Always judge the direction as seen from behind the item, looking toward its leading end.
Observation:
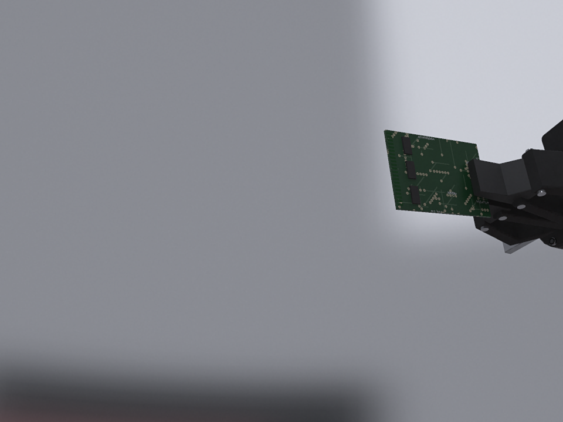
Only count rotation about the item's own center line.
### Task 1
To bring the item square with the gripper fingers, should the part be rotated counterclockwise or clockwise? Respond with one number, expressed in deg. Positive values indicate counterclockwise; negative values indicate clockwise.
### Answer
-8.6

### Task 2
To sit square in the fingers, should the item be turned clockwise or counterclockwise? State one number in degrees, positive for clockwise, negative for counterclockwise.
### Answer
8.6

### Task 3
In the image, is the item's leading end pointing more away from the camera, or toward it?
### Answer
toward
